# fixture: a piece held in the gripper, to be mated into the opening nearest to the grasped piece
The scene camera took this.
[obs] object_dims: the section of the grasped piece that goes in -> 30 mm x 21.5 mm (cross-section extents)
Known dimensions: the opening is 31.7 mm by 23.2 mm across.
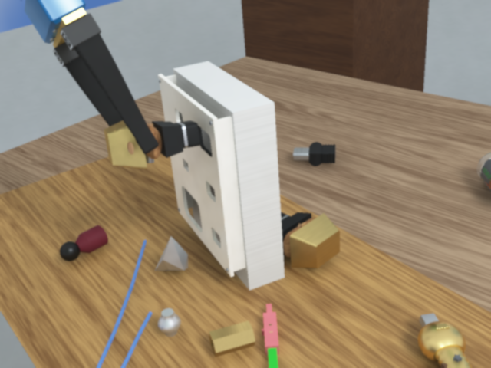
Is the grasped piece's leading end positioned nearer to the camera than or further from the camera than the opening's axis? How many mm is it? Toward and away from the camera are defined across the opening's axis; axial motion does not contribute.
Hard to tell from this view: somewhere between 5 mm nearer and 8 mm further. I'd look again from closer, or from another side.
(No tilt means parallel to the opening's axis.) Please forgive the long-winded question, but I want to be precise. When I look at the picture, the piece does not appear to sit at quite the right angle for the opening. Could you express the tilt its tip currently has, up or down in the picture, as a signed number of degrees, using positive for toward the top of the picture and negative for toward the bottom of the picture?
-5°
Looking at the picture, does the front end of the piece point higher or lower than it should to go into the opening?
lower
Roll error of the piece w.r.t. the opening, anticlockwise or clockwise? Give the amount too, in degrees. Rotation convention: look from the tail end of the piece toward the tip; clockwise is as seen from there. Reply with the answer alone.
Anticlockwise, 15°
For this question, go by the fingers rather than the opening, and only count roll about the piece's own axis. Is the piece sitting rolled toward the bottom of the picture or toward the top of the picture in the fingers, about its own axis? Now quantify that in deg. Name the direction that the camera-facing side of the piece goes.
Down, 9°
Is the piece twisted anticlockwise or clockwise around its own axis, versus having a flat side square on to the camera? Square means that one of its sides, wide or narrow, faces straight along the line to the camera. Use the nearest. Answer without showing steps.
Clockwise
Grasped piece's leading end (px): (195, 132)
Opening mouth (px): (204, 141)
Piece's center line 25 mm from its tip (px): (169, 137)
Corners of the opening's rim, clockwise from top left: (197, 124), (210, 135), (212, 158), (199, 146)
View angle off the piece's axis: 78°
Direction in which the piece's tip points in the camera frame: [0.95, -0.18, 0.27]
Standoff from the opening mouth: 7 mm
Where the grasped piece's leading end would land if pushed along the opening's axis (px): (203, 130)
